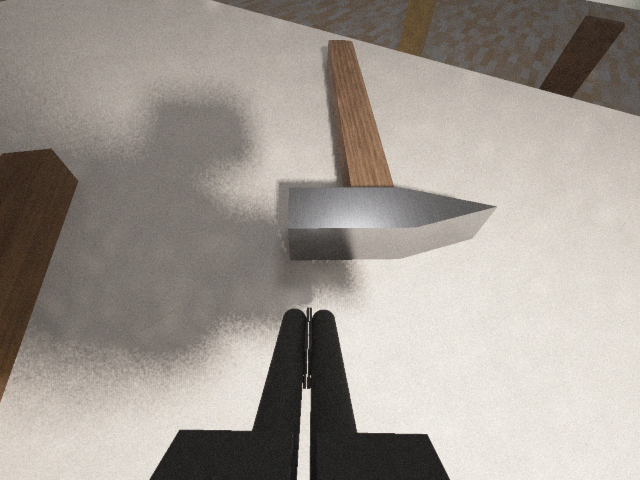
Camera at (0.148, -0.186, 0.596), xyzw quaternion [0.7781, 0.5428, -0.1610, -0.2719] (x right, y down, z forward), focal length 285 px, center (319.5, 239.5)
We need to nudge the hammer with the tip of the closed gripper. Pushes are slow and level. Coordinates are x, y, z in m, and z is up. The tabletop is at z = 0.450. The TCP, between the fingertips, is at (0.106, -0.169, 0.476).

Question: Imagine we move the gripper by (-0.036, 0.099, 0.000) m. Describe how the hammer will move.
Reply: It slides, and turns counterclockwise by about 15° (seen from above).

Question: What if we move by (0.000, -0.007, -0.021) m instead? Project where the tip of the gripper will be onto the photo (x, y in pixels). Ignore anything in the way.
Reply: (294, 341)
